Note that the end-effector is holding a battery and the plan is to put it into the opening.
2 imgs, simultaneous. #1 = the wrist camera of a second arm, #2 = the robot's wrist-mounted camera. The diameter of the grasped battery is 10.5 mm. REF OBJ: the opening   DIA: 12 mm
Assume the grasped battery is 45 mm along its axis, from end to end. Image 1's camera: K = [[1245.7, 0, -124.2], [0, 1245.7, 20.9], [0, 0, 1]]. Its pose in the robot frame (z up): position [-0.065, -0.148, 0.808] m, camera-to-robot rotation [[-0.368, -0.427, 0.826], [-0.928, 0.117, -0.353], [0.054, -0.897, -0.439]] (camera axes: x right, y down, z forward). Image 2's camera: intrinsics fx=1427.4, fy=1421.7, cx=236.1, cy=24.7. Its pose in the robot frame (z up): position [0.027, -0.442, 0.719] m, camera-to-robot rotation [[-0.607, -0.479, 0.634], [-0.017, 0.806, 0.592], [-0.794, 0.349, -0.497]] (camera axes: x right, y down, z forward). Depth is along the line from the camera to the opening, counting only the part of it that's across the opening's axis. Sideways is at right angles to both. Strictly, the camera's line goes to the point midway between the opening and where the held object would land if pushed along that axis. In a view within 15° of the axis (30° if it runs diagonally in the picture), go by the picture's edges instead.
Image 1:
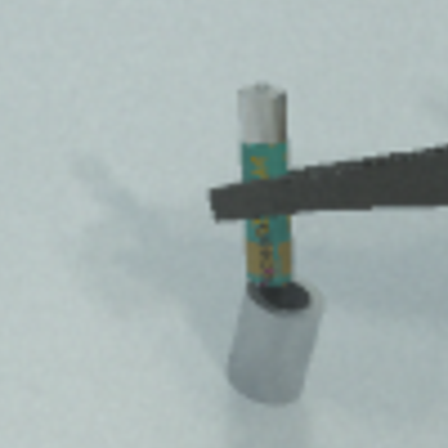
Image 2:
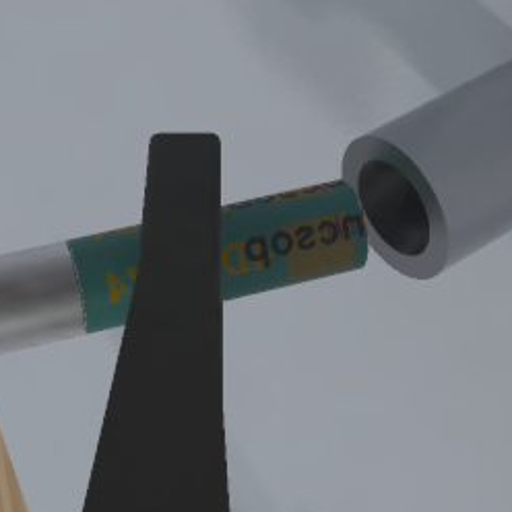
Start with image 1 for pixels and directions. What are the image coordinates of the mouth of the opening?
(285, 294)
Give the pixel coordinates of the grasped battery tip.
(270, 277)
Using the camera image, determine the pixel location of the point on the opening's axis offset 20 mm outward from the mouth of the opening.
(303, 222)
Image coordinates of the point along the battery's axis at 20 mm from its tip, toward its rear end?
(266, 193)
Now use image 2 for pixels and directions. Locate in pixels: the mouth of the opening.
(393, 208)
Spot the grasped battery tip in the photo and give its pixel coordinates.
(353, 223)
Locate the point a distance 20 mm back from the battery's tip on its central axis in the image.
(186, 261)
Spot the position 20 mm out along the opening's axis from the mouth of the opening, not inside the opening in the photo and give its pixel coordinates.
(254, 285)
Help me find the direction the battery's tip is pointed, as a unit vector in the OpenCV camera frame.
[0.95, -0.18, 0.24]
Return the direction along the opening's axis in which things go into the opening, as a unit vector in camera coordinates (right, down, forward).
[0.79, -0.35, 0.50]
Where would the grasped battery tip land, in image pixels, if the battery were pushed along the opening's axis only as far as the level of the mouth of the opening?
(374, 211)
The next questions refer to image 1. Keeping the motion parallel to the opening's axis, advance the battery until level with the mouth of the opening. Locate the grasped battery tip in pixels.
(267, 288)
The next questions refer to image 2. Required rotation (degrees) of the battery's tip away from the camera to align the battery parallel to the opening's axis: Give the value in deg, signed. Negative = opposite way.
12.9
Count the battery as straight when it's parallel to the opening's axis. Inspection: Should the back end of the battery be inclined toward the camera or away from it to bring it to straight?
The back end should be inclined 12.9° toward the camera.
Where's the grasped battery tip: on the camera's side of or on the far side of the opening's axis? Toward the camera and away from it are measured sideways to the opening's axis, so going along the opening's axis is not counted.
far side
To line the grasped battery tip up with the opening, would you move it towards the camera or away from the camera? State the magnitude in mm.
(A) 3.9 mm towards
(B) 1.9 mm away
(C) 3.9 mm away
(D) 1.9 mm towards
A
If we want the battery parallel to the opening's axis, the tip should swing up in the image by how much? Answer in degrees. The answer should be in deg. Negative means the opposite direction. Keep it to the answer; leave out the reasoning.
15.1
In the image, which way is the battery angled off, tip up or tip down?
Tip down
